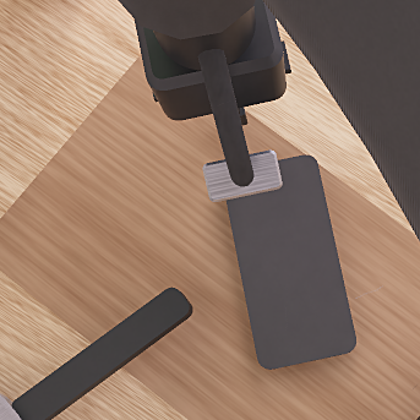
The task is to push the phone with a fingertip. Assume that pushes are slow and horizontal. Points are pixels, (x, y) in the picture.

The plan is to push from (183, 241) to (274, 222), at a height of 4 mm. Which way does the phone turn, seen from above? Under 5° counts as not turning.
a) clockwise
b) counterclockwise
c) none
a

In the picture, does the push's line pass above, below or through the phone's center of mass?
Above it

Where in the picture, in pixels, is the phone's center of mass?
(288, 260)

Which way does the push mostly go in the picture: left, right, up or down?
right
